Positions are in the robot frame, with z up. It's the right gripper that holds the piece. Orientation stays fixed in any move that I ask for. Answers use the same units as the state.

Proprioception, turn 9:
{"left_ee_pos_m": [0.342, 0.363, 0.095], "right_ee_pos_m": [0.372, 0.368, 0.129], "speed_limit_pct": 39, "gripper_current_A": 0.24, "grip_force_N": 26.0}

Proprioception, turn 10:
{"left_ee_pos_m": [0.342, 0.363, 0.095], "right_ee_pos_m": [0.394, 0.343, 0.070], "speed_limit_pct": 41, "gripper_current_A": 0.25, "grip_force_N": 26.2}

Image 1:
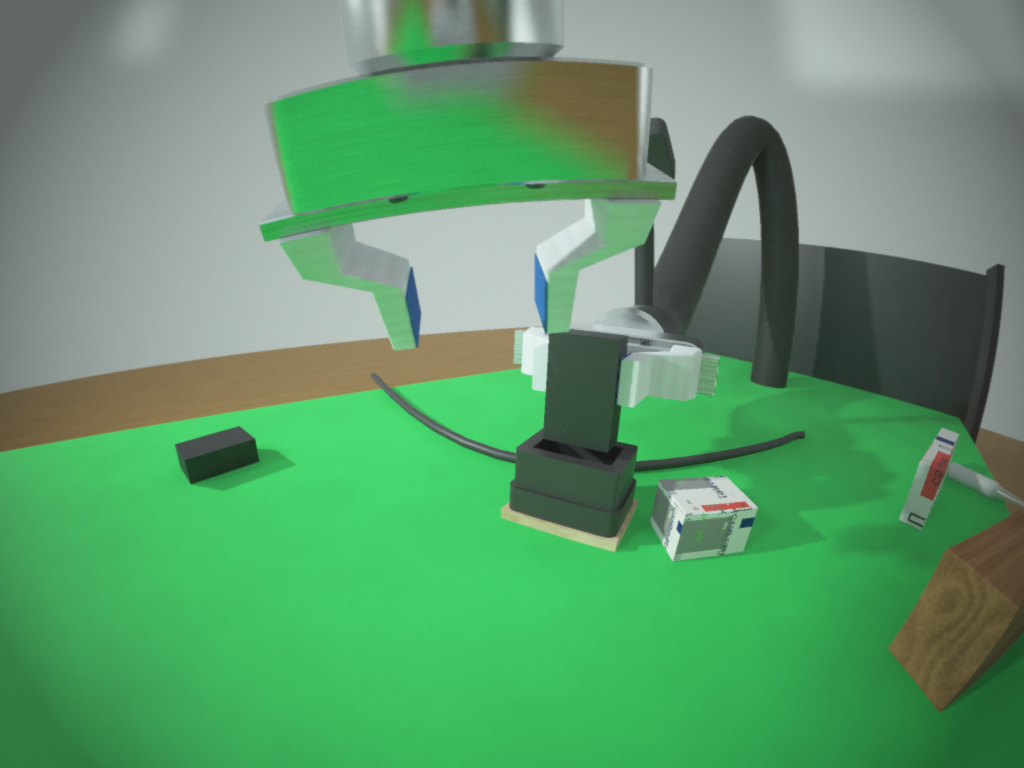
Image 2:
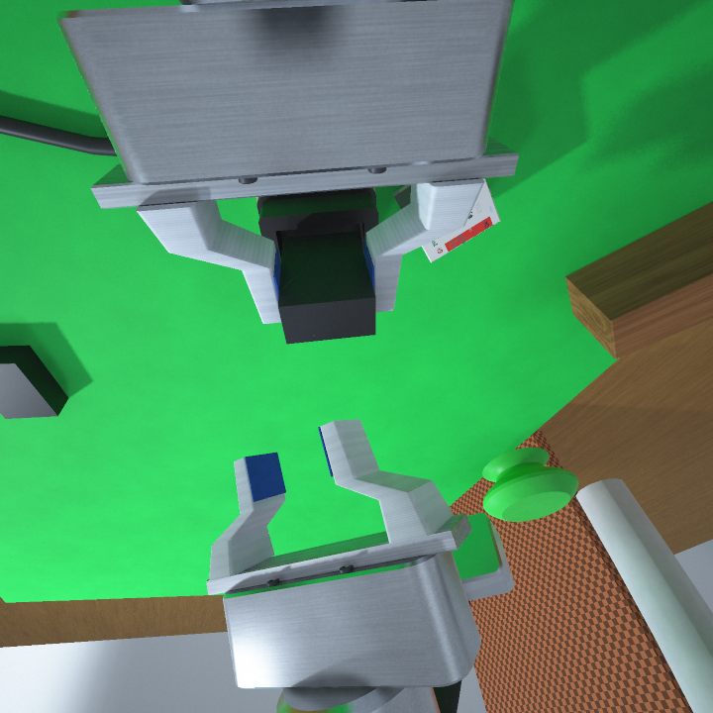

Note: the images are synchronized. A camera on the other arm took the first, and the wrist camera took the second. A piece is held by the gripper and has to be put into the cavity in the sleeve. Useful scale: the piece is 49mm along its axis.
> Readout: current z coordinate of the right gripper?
0.070 m
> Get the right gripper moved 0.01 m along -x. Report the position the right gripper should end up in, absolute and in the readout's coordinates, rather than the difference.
[0.384, 0.343, 0.070]
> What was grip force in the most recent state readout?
26.2 N
